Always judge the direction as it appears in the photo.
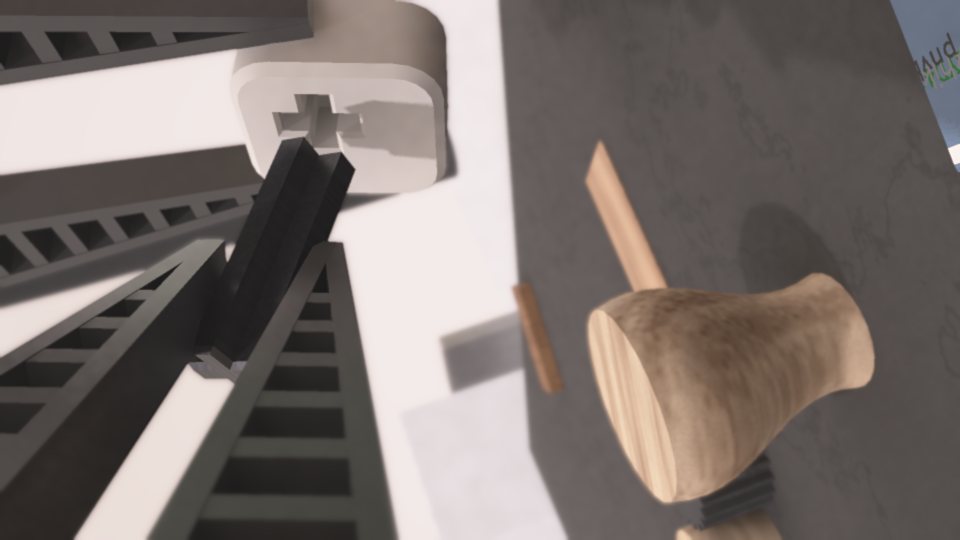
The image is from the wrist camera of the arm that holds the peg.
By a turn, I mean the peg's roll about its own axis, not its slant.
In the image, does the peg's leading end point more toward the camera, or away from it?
Away
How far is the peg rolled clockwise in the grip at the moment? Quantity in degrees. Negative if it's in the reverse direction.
-26
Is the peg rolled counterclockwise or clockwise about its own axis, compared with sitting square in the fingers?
Counterclockwise
